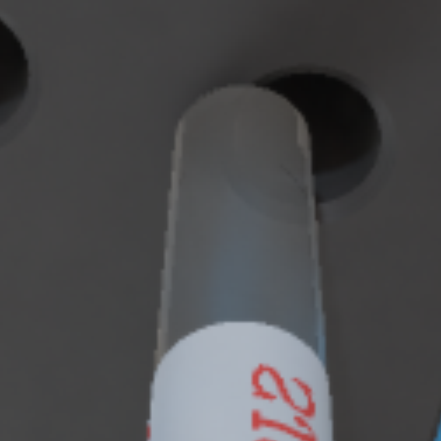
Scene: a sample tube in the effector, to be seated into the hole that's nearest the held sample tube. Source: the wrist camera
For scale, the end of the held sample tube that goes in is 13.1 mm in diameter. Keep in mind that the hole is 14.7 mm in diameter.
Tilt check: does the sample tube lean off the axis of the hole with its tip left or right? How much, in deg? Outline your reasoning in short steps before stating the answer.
Tip at (242, 139)
30 mm back along its center line: (241, 335)
If it were straight, that would be at (237, 318)
The difference has a component of 3.0 px right
At about 12.73 px/mm, that's 3.0 / 12.73 = 0.2 mm
Its rear end leans asin(0.2 / 30) = 0° that way
Answer: 0°

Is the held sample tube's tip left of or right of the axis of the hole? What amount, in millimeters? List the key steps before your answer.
Tip at (242, 139), hole at (307, 146)
Gap along the axis ≈ 0.5 mm
Pushed straight in, it lands at (242, 137)
Its miss has a component of 64.9 px left
Scale that way ≈ 10.21 px/mm
Offset = 64.9 / 10.21 = 6.4 mm
Answer: Left, 6.4 mm

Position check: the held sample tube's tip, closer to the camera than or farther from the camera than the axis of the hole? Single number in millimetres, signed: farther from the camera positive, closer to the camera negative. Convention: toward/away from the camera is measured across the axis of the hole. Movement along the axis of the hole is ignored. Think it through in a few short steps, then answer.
Tip at (242, 139), hole at (307, 146)
Gap along the axis ≈ 0.5 mm
Pushed straight in, it lands at (242, 137)
Its miss has a component of 10.4 px closer to the camera
Scale that way ≈ 9.13 px/mm
Offset = 10.4 / 9.13 = 1.1 mm
Answer: -1.1
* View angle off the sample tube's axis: 31°
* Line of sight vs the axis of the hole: 28°
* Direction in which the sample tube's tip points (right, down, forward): [0.00, -0.38, 0.92]
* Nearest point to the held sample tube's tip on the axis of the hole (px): (307, 149)
